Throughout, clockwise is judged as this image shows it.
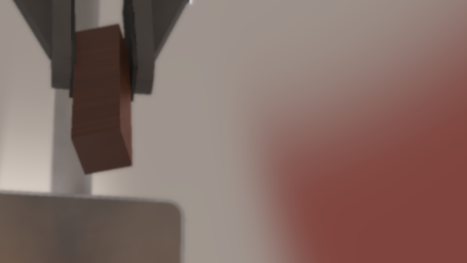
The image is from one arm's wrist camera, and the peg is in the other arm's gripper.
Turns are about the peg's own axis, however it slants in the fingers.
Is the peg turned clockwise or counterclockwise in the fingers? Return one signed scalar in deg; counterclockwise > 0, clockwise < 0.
19.8
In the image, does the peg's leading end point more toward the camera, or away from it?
toward
